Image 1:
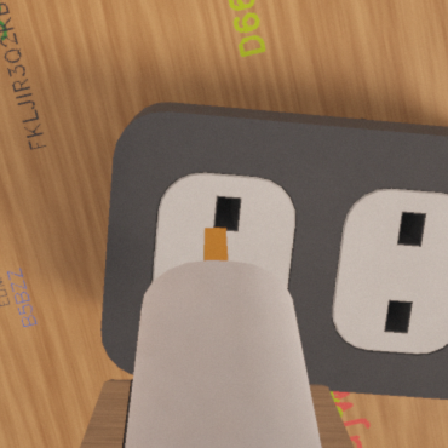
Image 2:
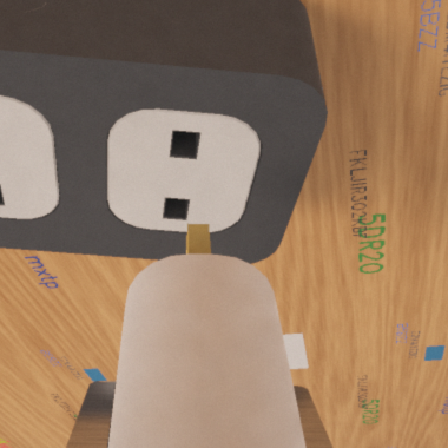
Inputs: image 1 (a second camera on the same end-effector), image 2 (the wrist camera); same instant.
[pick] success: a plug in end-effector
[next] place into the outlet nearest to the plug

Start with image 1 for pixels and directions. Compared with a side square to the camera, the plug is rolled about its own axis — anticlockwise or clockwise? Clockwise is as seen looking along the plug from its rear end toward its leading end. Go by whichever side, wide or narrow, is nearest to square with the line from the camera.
Clockwise
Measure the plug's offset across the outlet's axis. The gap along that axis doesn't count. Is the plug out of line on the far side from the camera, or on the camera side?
On the camera side, 3.4 mm.
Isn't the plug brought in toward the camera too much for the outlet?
Yes
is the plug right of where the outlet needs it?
no
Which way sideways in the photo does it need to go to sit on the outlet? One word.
right
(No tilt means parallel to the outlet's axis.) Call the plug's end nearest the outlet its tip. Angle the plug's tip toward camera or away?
away
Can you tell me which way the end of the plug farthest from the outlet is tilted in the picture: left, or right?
Left
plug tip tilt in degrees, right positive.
4.9
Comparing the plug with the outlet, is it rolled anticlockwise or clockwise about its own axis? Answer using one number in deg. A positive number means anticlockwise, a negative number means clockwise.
3.9
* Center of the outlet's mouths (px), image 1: (222, 258)
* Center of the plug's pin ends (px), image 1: (212, 285)
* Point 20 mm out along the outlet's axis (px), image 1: (229, 290)
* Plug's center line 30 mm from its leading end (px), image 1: (215, 416)
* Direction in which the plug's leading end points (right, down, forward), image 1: [0.01, -0.48, 0.88]
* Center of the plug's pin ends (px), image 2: (195, 281)
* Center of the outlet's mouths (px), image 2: (180, 179)
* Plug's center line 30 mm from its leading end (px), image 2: (199, 407)
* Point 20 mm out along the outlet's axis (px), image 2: (176, 254)
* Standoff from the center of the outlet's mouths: 24.4 mm
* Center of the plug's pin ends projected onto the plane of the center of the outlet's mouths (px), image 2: (196, 187)
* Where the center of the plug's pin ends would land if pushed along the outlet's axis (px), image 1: (206, 247)
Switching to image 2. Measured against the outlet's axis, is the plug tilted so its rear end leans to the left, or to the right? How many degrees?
Right, 1.4°
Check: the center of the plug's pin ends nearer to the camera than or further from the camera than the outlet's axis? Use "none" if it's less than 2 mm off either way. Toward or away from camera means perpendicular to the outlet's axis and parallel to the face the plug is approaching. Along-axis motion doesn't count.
Further
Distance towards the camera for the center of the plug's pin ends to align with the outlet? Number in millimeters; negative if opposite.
2.8
